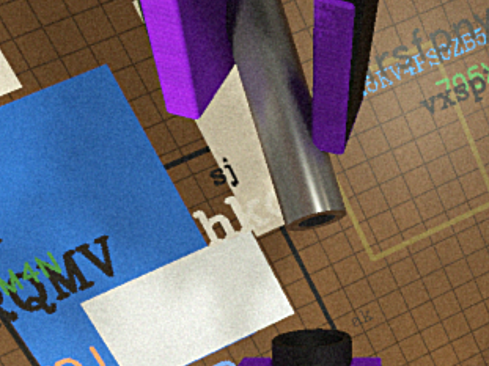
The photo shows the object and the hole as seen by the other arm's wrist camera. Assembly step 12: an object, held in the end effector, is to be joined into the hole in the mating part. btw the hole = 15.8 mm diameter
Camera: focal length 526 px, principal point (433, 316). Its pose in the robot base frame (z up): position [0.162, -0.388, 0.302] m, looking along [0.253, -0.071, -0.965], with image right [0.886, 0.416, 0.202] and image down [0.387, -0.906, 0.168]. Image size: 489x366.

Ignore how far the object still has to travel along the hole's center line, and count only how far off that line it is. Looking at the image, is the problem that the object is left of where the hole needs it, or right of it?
It's right of it.

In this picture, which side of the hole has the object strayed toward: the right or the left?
It has strayed toward the right.

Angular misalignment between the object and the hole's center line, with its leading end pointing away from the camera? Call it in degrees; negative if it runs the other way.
-16

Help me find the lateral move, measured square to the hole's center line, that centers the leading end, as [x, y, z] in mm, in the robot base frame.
[-2.2, -1.1, 1.7]

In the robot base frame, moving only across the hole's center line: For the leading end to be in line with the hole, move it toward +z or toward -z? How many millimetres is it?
1.7 mm +z

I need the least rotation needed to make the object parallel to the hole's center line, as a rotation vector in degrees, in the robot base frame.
[14, 7, -15]

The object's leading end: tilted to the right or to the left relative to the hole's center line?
Right

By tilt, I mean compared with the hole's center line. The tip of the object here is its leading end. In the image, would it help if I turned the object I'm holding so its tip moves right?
No

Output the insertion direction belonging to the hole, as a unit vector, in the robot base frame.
[0.43, -0.90, -0.04]
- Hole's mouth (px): (311, 337)
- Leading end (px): (317, 220)
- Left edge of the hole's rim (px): (280, 339)
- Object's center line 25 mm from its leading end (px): (287, 125)
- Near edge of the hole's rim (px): (312, 345)
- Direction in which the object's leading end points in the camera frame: [0.29, 0.96, -0.01]

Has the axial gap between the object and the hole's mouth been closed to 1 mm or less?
No
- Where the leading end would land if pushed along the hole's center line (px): (321, 335)
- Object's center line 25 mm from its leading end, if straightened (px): (312, 115)
